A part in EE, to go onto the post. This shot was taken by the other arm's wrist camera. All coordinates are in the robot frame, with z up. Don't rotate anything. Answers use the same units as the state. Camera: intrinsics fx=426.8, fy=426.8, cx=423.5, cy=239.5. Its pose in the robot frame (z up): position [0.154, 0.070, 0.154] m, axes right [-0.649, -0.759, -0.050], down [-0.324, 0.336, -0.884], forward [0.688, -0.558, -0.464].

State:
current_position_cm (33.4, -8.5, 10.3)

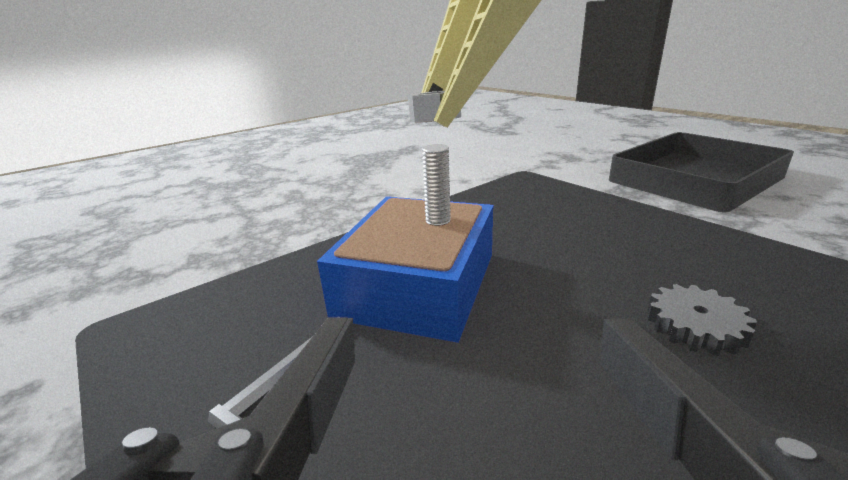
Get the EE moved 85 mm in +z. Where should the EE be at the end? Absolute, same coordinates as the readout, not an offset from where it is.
(33.4, -8.5, 18.8)
